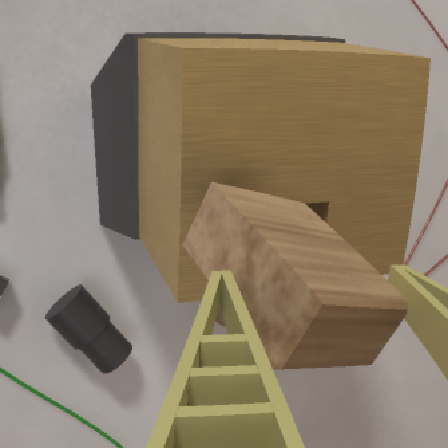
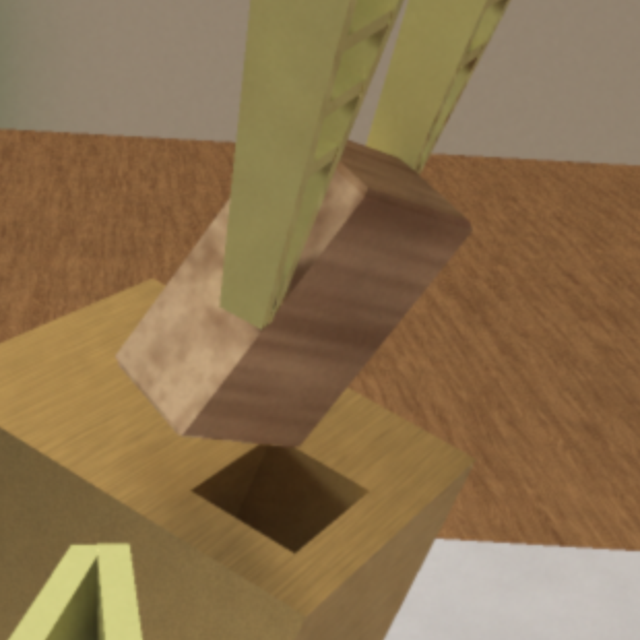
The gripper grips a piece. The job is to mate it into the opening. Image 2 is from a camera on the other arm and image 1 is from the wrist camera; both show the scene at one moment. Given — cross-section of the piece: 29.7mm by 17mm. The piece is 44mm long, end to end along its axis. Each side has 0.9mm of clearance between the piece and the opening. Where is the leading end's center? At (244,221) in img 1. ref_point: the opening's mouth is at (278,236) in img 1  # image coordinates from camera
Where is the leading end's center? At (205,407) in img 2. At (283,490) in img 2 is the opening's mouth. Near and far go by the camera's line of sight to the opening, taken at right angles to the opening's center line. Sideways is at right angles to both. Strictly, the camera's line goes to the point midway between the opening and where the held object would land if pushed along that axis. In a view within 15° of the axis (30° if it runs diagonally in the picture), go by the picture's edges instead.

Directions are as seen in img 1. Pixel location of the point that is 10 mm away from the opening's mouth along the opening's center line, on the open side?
(294,250)

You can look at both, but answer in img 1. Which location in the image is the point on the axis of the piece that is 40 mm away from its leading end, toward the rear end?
(339,326)

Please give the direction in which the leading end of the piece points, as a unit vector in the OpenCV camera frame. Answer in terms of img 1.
[-0.34, -0.52, 0.79]

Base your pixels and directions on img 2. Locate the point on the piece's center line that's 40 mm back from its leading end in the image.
(369,193)

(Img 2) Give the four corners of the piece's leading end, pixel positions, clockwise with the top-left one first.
(119,365), (230,382), (288,447), (178,435)

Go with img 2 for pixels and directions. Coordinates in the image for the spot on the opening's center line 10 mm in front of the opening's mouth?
(307,438)

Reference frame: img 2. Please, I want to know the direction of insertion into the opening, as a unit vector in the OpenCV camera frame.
[-0.31, 0.84, 0.44]

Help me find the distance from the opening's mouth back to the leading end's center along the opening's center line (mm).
14.4 mm

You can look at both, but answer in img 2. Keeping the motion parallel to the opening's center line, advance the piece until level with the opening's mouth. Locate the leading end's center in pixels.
(172,486)

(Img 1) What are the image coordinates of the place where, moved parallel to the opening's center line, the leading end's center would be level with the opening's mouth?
(223,202)

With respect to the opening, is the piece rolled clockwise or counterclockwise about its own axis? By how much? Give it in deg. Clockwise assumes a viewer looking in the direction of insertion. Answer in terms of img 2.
clockwise, 19 degrees

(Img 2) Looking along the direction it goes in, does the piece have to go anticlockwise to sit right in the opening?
Yes

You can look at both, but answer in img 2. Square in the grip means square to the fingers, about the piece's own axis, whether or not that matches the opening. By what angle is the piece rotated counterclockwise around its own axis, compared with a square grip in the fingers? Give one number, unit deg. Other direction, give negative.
-22

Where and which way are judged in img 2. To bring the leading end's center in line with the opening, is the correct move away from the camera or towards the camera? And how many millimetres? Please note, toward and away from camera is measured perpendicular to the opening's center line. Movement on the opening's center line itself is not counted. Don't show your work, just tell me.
away, 13.7 mm

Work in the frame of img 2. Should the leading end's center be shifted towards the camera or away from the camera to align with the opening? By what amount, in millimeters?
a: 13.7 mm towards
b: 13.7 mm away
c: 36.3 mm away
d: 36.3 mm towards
b

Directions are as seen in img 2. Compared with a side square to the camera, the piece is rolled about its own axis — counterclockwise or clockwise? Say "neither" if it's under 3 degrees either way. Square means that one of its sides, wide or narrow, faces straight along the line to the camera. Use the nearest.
clockwise

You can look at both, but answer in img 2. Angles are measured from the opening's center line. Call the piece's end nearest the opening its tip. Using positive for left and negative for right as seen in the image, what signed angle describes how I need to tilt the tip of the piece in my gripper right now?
-13°

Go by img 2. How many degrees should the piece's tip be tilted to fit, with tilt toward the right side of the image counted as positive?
13°

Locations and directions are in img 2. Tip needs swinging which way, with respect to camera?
Away from the camera.

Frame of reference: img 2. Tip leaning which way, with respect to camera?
Toward the camera.
